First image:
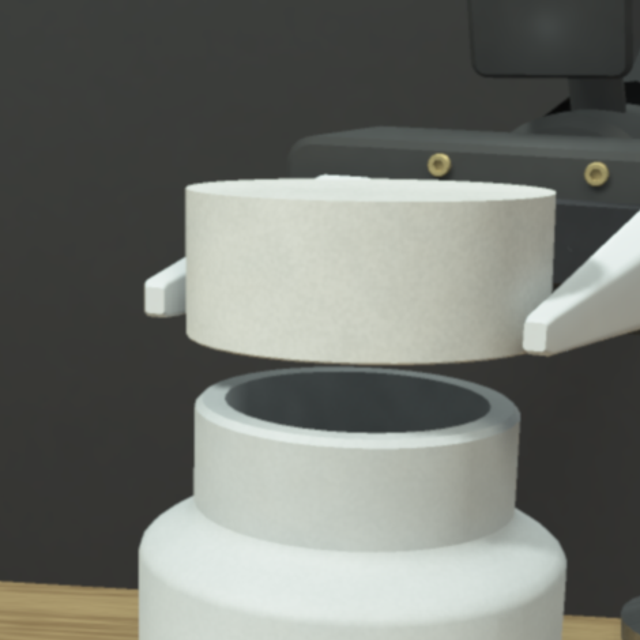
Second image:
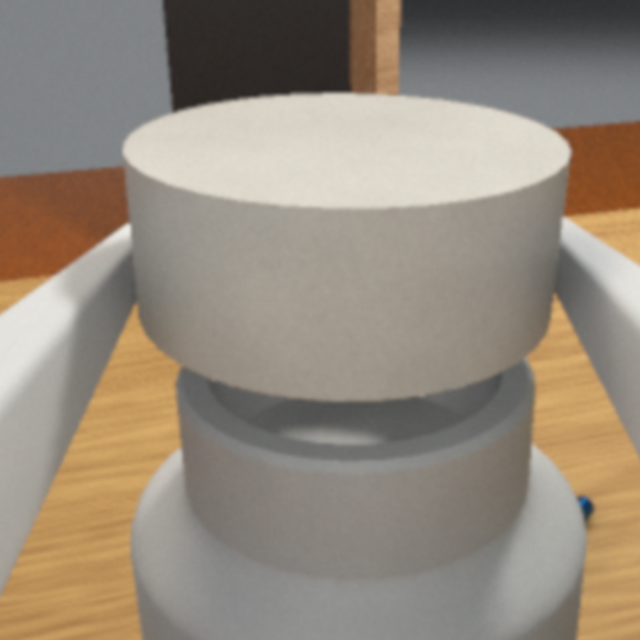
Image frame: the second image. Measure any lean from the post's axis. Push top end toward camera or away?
away
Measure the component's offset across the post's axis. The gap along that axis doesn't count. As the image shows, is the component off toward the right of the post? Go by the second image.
No
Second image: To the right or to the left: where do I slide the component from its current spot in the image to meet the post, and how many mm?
To the right, 1.3 mm
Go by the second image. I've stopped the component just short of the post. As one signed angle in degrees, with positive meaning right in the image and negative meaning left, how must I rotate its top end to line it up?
-2°
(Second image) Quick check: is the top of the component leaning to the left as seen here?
No.
